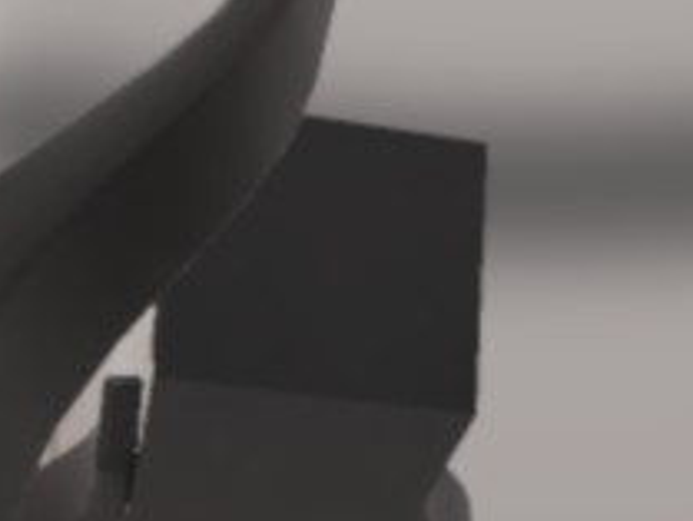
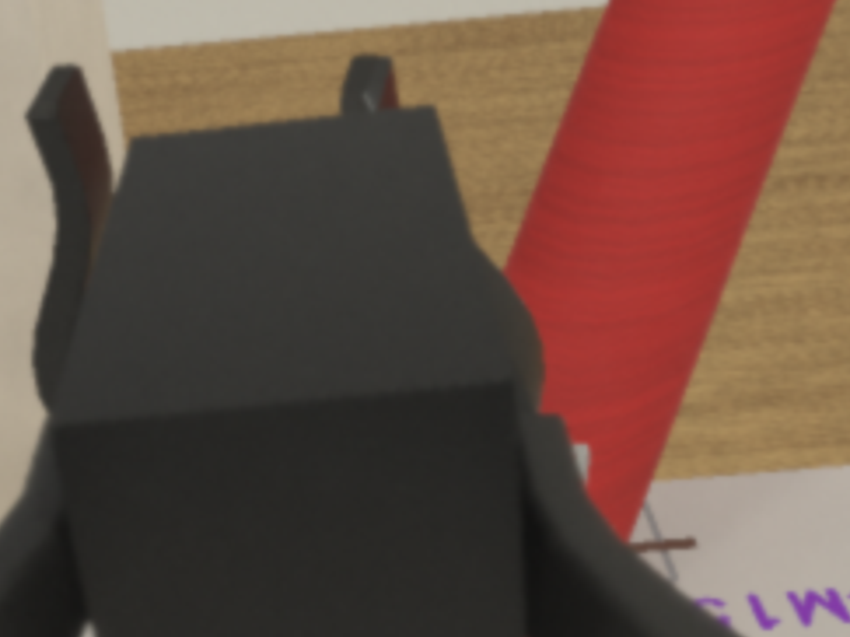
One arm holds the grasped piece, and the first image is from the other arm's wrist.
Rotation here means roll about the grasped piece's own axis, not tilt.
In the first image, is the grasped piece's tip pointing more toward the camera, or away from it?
Toward

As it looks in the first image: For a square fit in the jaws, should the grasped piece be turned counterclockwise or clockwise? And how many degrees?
Counterclockwise, 6.1 degrees

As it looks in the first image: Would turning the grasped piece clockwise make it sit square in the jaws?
No

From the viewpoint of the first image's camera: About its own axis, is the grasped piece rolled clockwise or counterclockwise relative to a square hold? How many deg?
Clockwise, 6.1 degrees
